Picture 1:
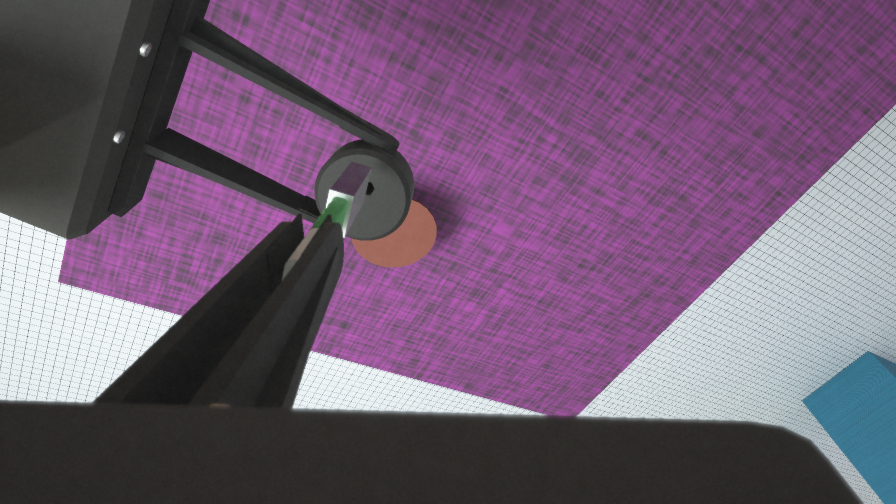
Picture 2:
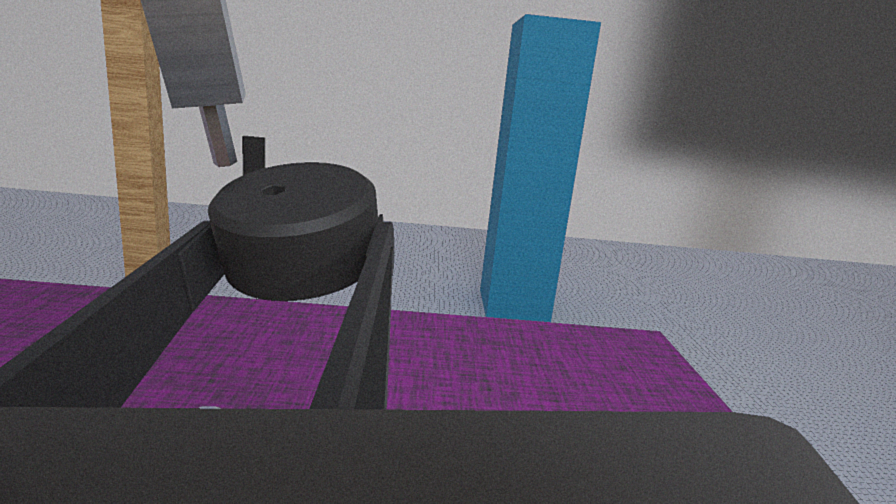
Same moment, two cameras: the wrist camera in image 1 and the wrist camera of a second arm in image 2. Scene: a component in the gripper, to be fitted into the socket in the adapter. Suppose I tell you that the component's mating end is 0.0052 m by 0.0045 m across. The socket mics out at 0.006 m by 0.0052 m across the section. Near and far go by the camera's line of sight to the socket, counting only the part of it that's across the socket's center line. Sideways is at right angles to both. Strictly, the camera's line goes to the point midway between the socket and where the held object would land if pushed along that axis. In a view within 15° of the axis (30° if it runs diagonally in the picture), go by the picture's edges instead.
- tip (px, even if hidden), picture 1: (364, 172)
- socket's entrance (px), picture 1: (367, 188)
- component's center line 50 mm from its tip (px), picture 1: (334, 218)
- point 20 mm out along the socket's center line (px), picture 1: (357, 205)
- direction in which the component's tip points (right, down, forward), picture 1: [0.03, -0.41, 0.91]
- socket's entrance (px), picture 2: (273, 189)
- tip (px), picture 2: (225, 163)
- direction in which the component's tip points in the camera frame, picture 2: [0.02, 0.85, 0.52]
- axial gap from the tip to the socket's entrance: 8.3 mm
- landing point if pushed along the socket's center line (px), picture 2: (233, 196)
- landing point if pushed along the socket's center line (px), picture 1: (368, 166)
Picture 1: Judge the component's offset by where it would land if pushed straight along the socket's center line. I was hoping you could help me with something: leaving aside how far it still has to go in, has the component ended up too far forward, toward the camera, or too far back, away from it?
forward
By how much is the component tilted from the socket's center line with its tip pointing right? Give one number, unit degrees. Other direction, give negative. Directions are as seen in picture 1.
0.3
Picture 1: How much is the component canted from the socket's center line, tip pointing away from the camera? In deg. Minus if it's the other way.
0.3
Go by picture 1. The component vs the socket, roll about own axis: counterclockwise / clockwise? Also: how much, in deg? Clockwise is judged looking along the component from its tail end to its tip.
counterclockwise, 21.0°
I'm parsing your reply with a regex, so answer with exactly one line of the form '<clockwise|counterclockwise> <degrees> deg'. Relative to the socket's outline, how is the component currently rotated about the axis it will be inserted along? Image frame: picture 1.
counterclockwise 21.0 deg
